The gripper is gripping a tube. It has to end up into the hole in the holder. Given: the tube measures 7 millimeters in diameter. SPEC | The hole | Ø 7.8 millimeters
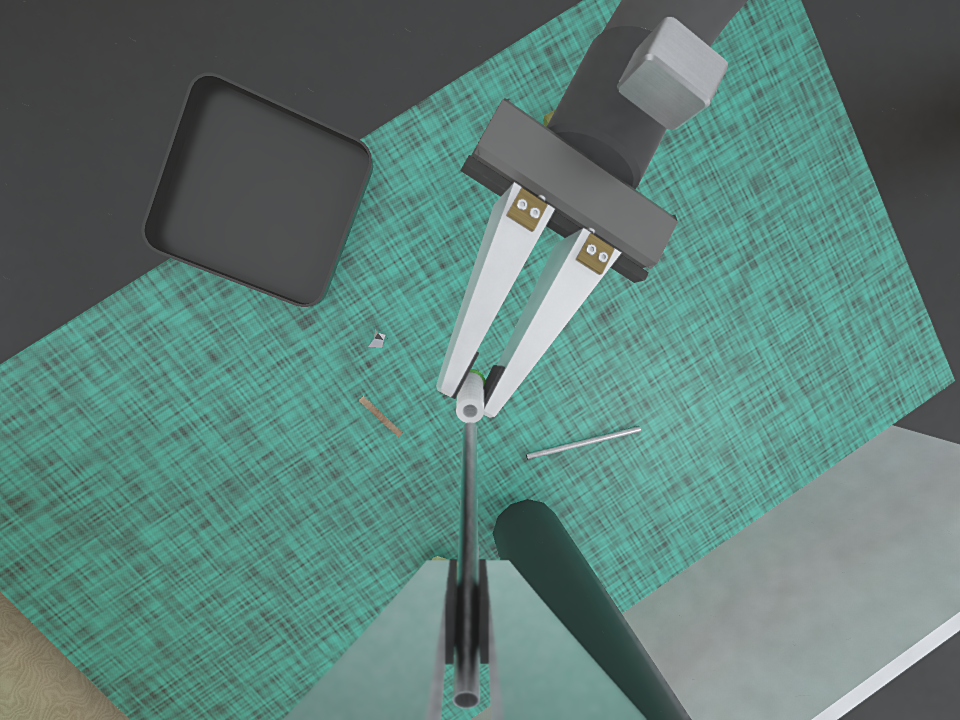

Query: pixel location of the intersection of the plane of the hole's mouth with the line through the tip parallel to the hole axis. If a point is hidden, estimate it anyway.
[470, 417]

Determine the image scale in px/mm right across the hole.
1.9

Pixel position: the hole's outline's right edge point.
[477, 411]

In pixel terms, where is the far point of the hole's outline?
[470, 417]

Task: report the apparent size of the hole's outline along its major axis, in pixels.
15

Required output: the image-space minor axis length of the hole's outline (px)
13

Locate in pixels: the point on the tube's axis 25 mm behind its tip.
[469, 457]

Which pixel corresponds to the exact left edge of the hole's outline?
[462, 411]

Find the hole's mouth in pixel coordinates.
[470, 411]

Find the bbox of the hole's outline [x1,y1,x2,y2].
[462, 404, 477, 417]

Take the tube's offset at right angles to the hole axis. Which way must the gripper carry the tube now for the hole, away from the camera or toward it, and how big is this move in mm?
Toward the camera, 3.7 mm.

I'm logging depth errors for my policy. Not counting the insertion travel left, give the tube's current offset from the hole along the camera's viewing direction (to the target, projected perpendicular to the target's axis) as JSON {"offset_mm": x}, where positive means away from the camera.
{"offset_mm": 3.7}

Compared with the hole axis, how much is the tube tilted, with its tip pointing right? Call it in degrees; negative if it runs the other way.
0.0

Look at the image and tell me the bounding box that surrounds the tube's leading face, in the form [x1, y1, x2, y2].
[462, 422, 476, 434]

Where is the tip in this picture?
[469, 428]
